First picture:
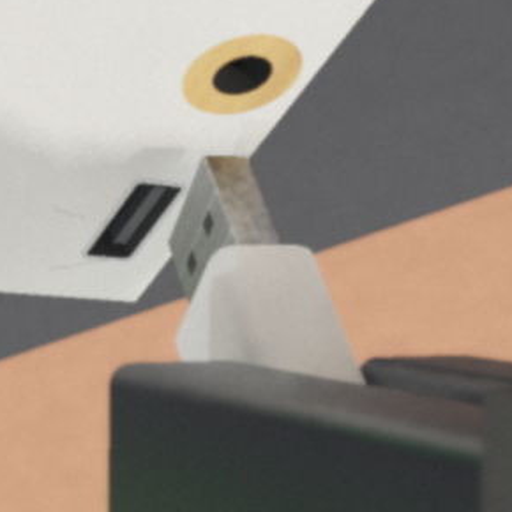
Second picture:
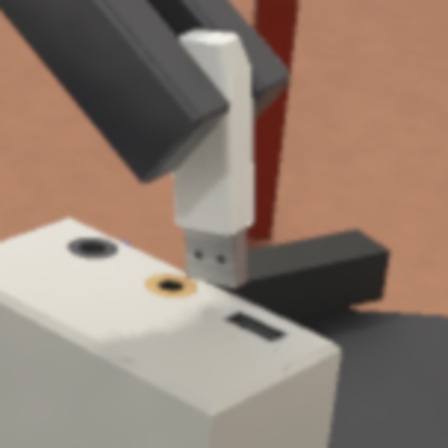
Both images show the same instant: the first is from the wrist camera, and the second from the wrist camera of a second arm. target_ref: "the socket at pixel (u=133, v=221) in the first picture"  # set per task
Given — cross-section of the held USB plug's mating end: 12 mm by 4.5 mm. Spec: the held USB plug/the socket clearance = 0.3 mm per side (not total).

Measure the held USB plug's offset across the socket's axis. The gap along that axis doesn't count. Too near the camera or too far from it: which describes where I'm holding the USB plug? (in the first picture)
Too near the camera.

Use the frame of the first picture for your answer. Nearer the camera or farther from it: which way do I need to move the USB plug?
Farther from it.

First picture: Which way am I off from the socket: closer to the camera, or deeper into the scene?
Closer to the camera.

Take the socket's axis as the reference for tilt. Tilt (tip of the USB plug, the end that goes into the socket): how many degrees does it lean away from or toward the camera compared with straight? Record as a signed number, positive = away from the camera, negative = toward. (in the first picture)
7°

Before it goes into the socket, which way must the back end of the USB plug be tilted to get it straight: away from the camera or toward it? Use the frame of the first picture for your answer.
The back end must be tilted 7° away from the camera.

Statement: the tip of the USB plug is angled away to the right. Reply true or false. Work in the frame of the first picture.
false

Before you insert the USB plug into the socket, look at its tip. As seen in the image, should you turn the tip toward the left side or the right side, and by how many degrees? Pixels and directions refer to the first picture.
The right side, 3 degrees

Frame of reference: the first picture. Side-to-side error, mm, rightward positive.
7 mm

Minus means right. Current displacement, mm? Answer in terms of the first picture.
-7 mm

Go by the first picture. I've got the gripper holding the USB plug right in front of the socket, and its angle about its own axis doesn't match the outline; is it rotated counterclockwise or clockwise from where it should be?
It's rotated 9° counterclockwise from where it should be.
